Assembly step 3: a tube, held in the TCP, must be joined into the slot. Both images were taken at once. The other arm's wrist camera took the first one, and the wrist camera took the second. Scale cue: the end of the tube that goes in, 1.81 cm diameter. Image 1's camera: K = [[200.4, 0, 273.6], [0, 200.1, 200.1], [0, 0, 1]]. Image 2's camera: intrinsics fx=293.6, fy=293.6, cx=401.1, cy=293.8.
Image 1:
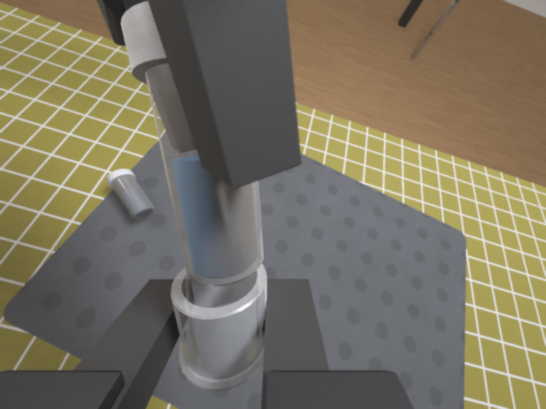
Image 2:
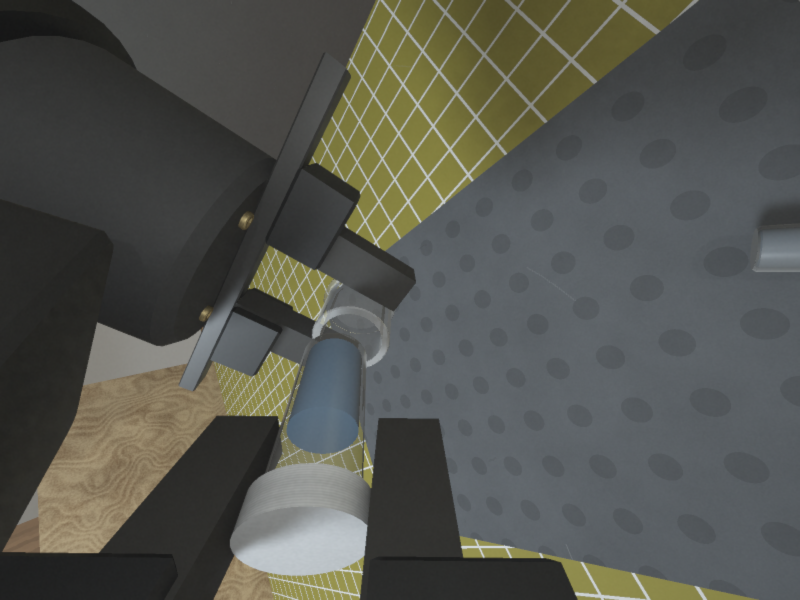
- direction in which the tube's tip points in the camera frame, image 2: [-0.09, -0.47, 0.88]

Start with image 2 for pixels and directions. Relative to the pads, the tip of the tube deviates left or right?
left
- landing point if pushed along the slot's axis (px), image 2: (340, 342)
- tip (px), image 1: (226, 262)
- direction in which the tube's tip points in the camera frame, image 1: [0.05, 0.96, 0.29]
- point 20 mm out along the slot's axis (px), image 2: (338, 388)

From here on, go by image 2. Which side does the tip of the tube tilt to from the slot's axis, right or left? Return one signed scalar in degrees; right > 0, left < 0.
-5
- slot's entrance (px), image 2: (351, 340)
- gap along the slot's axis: 6.5 mm
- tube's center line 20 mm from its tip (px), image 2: (326, 411)
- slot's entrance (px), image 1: (221, 276)
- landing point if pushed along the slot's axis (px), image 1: (228, 283)
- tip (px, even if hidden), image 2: (335, 356)

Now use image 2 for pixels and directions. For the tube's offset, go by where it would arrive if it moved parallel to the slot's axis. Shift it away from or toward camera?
Toward

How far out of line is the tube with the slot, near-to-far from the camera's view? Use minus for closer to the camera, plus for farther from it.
+1.8 mm
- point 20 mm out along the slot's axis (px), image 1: (213, 207)

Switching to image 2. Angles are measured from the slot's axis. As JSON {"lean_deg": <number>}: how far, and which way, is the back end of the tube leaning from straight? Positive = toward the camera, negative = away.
{"lean_deg": 2}

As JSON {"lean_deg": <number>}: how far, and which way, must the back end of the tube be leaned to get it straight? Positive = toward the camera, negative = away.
{"lean_deg": -2}

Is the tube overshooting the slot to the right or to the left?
left

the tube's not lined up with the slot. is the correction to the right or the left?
to the right
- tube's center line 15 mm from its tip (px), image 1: (218, 204)

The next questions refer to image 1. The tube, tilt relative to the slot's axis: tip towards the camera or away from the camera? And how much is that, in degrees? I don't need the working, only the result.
5° towards

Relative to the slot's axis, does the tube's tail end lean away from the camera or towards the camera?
away
